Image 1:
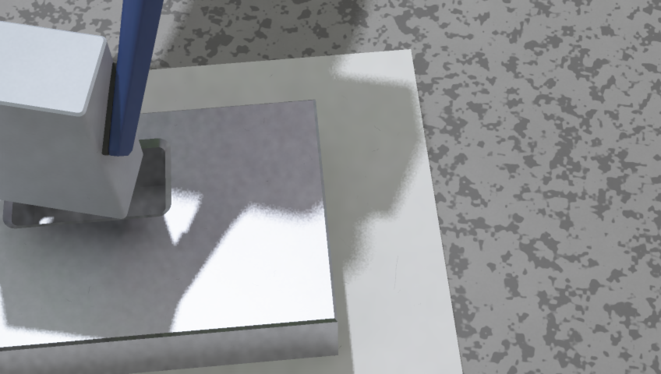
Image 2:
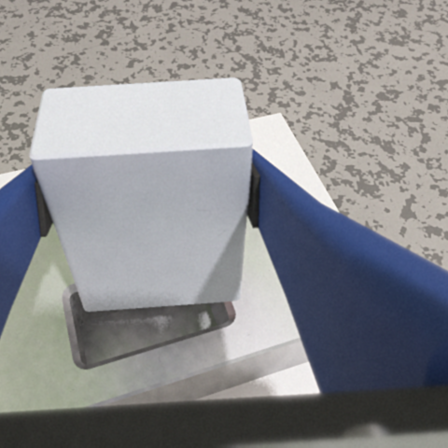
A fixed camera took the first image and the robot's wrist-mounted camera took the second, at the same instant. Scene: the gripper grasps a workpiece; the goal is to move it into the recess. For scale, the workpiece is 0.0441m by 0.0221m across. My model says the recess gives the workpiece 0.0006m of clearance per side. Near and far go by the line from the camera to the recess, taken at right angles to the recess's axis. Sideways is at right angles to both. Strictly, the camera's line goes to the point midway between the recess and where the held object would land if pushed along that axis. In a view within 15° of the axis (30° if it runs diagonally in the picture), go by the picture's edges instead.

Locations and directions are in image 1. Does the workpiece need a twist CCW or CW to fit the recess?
It needs a 14° twist CCW.
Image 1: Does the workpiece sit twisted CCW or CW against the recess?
It sits twisted 14° CW.
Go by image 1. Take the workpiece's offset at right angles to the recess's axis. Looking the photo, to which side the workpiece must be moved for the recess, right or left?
Right
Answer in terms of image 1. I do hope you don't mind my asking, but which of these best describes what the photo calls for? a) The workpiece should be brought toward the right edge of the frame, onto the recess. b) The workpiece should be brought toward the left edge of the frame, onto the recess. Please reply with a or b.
a
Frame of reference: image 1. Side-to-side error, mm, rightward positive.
-6.3 mm
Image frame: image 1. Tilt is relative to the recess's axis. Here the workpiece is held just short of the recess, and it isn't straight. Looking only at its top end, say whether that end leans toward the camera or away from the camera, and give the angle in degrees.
Toward the camera, 6°
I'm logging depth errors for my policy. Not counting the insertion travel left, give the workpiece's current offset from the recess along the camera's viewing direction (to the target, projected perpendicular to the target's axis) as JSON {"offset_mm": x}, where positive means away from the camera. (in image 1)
{"offset_mm": -1.0}
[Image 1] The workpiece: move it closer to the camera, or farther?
Farther
